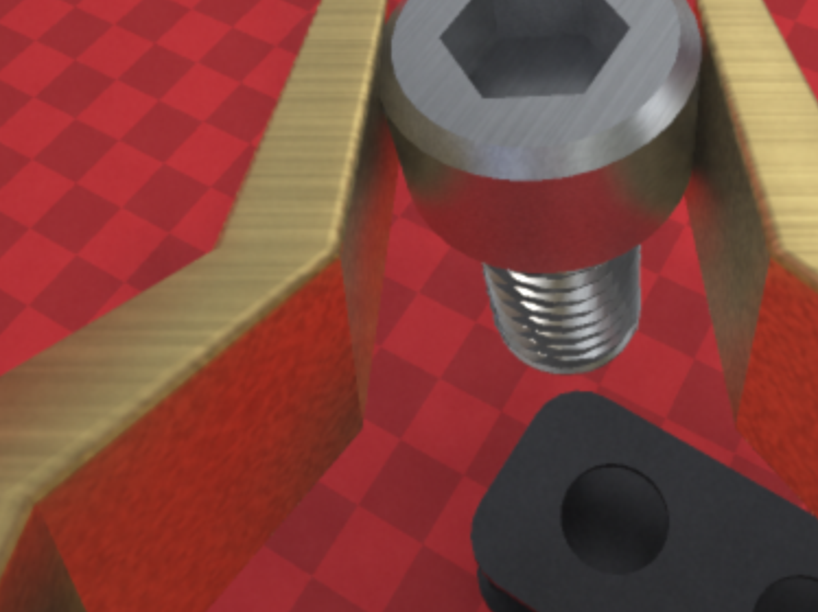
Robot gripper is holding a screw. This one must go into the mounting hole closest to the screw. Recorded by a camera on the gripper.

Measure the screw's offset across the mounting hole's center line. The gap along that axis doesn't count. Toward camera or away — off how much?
0.8 mm away from the camera.
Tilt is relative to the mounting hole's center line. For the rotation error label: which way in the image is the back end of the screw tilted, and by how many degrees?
Left, 4°
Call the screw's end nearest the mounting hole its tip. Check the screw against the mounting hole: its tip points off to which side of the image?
Right
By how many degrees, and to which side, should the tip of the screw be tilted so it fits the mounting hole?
4° to the left
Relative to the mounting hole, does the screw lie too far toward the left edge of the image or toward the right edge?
It lies too far toward the left edge.
